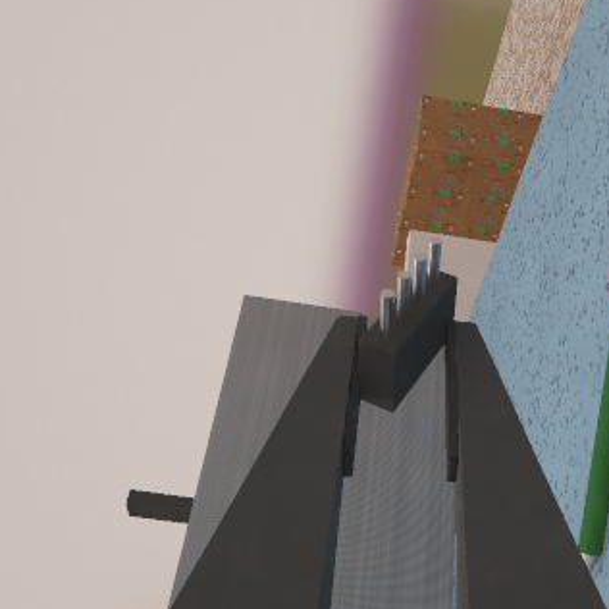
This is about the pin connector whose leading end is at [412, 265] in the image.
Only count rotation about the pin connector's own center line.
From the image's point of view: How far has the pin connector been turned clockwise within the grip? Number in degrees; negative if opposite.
26

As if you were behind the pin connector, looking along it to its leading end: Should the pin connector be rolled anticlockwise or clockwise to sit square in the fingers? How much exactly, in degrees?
26 deg clockwise

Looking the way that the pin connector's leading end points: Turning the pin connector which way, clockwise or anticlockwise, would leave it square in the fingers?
Clockwise
